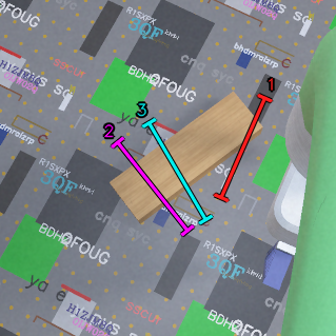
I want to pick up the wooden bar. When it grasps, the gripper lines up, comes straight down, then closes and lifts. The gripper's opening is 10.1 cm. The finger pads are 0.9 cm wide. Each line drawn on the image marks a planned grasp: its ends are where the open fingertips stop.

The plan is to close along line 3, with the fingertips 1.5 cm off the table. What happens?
It's held firmly, and lifts cleanly.
